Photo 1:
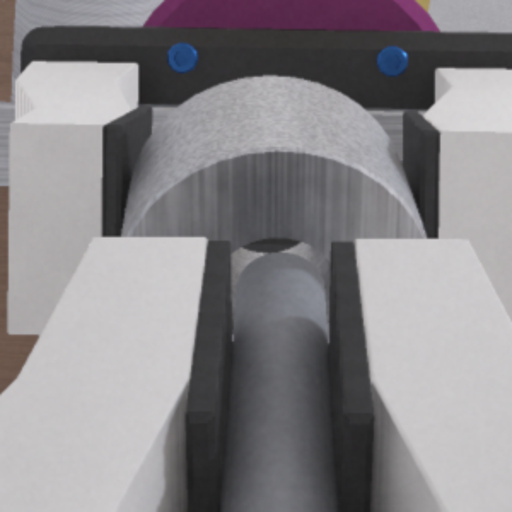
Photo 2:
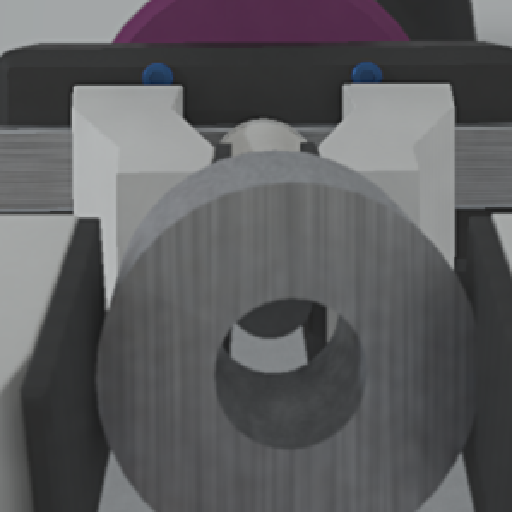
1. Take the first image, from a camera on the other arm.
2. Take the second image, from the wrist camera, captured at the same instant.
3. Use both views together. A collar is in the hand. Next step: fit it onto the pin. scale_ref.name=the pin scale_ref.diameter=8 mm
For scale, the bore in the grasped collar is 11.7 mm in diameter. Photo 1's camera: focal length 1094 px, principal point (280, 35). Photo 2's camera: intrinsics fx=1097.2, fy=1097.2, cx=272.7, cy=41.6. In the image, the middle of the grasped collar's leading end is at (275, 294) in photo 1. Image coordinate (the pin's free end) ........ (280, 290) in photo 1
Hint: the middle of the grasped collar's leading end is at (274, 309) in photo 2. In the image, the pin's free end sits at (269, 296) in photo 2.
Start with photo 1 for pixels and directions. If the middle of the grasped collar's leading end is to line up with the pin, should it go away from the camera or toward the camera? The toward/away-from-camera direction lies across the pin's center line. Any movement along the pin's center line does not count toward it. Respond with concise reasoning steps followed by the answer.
Photo 1: leading end at (275, 294), pin at (280, 290)
Photo 2: leading end at (274, 309), pin at (269, 296)
Let g be the gap along the axis, d the offset away from photo 1's camera, and s the offset to the right in photo 1
s ≈ -0.4 mm
In photo 1 it looks -0.3 mm out along the axis: 0.54 g - 0.84 d = -0.3
In photo 2 it looks 1.2 mm out along the axis: 0.27 g + 0.96 d - 0.04 s = 1.2
Solving: g = 0.9 mm, d = 1.0 mm
Answer: toward
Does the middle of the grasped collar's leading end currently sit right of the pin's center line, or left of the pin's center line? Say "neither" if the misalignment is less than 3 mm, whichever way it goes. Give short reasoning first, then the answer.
Leading end at (275, 294), pin at (280, 290)
Gap along the axis ≈ 0.9 mm
Pushed straight on, it lands at (275, 299)
Its miss has a component of 4.9 px left
Scale that way ≈ 11.11 px/mm
Offset = 4.9 / 11.11 = 0.4 mm
Answer: neither
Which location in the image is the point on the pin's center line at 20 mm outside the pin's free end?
(281, 186)
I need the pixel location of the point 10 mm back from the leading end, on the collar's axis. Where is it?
(271, 237)
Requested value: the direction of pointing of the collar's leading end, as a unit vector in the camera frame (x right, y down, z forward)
[0.05, 0.34, -0.94]
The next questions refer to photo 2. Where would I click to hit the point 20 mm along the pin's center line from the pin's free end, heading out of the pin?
(273, 372)
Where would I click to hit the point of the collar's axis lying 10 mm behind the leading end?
(283, 345)
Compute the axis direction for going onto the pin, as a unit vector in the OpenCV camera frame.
[-0.02, -0.05, 1.00]
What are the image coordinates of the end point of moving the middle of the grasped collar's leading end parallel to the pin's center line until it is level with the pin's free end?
(274, 306)
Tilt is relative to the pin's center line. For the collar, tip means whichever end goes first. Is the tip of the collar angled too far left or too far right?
Too far left
